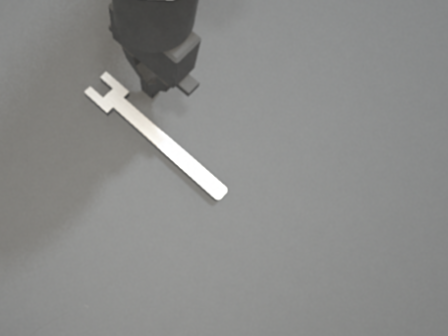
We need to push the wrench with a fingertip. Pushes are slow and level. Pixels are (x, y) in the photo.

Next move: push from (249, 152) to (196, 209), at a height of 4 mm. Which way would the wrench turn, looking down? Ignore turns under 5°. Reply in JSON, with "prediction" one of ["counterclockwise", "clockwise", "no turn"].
{"prediction": "clockwise"}
